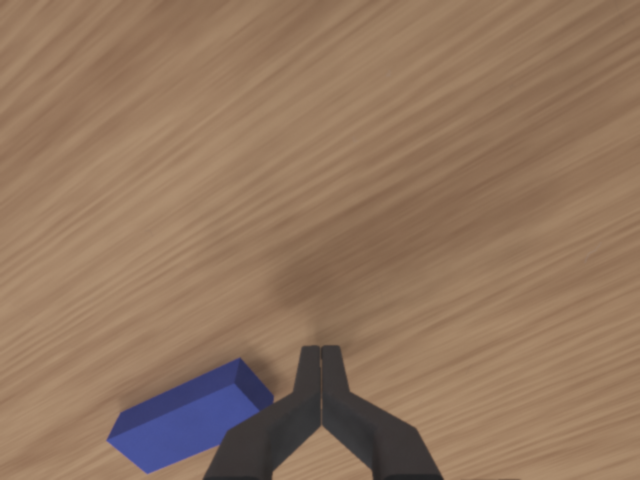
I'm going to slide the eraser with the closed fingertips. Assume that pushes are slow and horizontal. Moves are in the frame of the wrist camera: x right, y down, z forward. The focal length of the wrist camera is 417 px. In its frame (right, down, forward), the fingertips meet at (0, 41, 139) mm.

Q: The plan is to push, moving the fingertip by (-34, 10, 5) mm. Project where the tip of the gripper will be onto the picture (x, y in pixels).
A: (223, 388)

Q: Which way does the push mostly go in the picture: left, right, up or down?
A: left

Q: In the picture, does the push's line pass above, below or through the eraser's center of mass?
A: Above it

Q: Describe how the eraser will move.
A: It slides, and turns counterclockwise by about 10° (seen from above).
